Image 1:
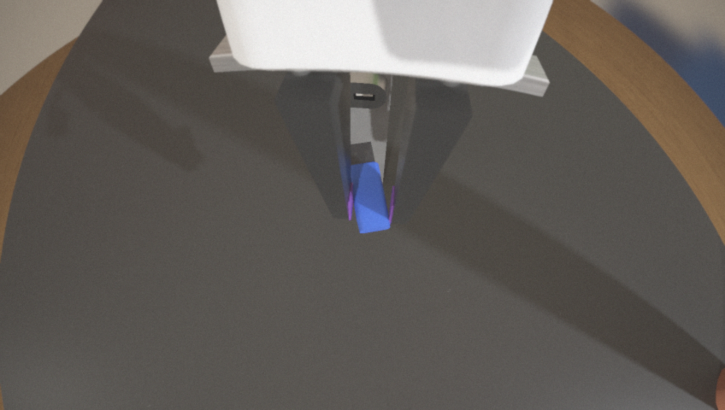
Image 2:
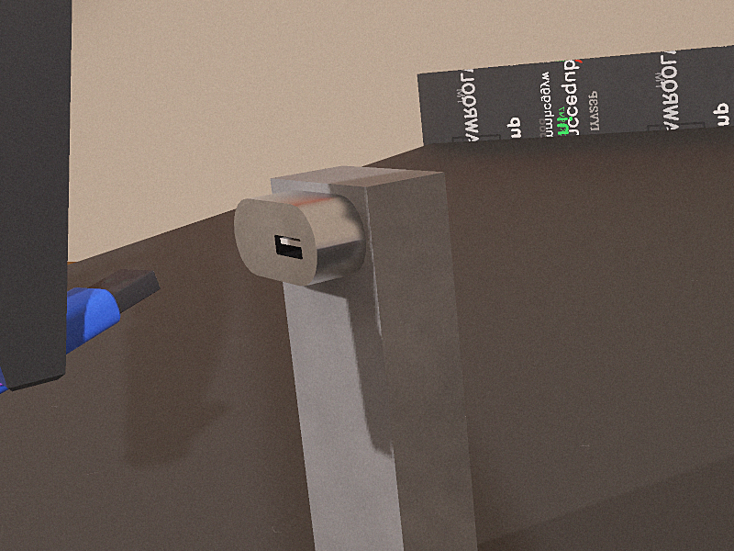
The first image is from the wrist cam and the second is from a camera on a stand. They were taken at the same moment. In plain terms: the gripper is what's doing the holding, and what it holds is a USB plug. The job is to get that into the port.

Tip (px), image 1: [359, 145]
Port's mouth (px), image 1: [364, 97]
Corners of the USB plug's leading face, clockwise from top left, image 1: [347, 144], [370, 141], [370, 145], [347, 148]
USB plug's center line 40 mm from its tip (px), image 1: [373, 221]
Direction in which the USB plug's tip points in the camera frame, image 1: [-0.17, -0.95, 0.27]
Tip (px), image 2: [140, 278]
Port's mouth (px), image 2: [288, 246]
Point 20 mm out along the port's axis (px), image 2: [211, 263]
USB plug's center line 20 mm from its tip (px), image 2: [67, 321]
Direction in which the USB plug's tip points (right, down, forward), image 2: [0.60, -0.44, 0.67]
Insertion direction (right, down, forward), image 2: [0.82, -0.20, 0.53]
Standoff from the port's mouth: 37.6 mm
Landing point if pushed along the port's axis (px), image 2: [290, 245]
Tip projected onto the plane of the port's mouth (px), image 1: [366, 96]
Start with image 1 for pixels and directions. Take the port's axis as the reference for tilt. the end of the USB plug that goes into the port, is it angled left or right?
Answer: left
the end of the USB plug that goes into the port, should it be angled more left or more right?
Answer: right
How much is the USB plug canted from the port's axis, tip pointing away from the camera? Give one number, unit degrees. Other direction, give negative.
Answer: -11.7
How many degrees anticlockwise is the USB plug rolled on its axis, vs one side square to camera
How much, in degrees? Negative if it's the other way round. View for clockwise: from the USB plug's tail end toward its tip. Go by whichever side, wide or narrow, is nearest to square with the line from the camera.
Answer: -4.9
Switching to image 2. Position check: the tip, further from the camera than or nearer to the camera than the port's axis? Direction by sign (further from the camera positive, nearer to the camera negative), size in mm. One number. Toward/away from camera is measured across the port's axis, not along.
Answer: -1.1
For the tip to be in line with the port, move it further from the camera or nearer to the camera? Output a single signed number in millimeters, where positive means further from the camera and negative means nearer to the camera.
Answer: 1.1
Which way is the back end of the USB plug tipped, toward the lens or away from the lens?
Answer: Toward the lens
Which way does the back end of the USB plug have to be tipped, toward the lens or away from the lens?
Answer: Away from the lens
